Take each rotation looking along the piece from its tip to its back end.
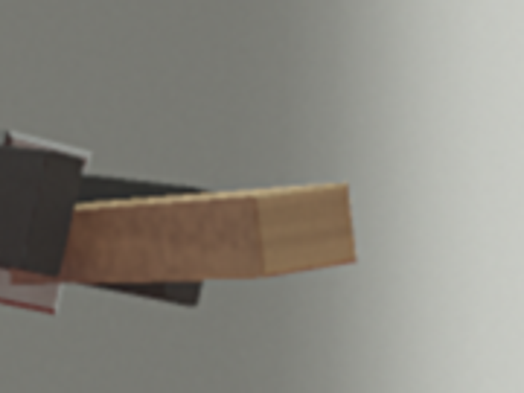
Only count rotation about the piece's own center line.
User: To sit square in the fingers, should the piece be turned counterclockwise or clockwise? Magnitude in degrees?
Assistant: Clockwise, 18°
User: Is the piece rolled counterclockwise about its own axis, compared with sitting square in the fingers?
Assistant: Yes
